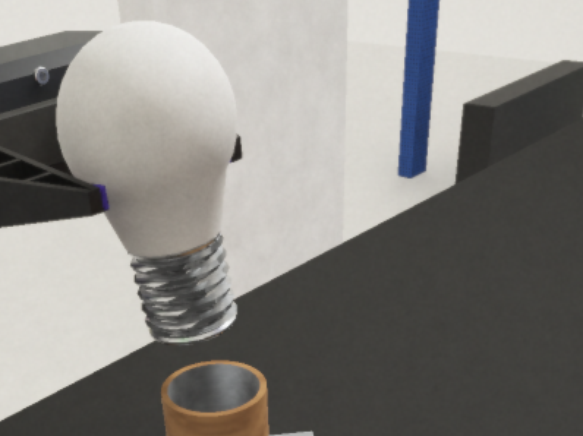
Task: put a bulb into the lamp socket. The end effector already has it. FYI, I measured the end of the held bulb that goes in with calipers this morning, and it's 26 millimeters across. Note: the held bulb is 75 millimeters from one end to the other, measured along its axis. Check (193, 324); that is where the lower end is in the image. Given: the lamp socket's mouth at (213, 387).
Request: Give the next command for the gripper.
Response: Swing the bulb's upper end 7° to the right, pivoting on its lower end. Shift the bulb 4 mm to the right and 4 mm nearer to the camera. Then guide it straight in.
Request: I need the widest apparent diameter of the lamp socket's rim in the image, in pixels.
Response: 92 px
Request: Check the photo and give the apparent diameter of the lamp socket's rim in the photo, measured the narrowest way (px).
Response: 48 px
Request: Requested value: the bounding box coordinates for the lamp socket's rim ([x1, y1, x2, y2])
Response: [167, 363, 260, 412]
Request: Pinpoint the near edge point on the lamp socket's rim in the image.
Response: (216, 412)
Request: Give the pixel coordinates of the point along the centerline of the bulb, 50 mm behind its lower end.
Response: (151, 140)
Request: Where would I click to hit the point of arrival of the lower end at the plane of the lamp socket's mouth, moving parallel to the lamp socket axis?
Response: (198, 381)
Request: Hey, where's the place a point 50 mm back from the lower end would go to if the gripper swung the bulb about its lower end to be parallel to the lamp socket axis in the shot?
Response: (175, 137)
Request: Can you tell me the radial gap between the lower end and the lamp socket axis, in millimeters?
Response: 6 mm
